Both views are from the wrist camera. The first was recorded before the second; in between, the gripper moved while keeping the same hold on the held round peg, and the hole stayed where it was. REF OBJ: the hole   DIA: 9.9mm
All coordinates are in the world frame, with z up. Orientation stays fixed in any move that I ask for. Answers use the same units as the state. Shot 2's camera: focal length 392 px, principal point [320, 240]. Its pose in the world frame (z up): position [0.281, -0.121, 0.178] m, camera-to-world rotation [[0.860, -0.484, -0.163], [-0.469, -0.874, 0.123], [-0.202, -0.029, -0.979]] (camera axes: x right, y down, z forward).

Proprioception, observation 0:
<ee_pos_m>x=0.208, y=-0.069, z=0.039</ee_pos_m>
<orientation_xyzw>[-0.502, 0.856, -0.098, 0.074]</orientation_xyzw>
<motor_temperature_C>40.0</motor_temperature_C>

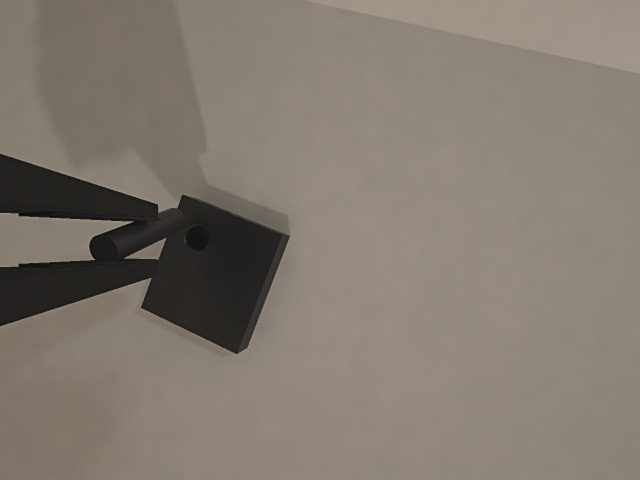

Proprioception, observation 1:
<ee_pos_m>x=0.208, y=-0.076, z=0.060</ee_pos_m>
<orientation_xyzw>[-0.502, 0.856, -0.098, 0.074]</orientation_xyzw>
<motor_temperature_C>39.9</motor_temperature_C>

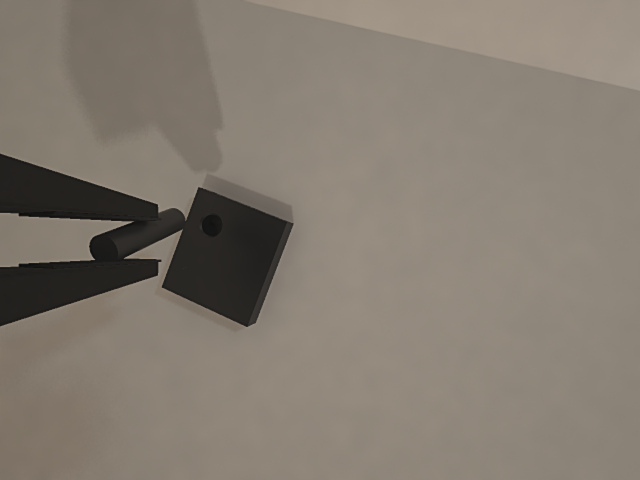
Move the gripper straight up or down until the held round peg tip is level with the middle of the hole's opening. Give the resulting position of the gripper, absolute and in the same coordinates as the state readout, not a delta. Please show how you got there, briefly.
Now at x=0.208, y=-0.076, z=0.060
Move by x=0.000, y=0.000, z=-0.030
x: 0.208 + 0.000 = 0.208
y: -0.076 + 0.000 = -0.076
z: 0.060 - 0.030 = 0.030
Answer: x=0.208, y=-0.076, z=0.030
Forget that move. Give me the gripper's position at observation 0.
x=0.208, y=-0.069, z=0.039
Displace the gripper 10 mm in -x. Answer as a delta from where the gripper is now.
x=-0.010, y=0.000, z=0.000
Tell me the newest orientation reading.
[-0.502, 0.856, -0.098, 0.074]
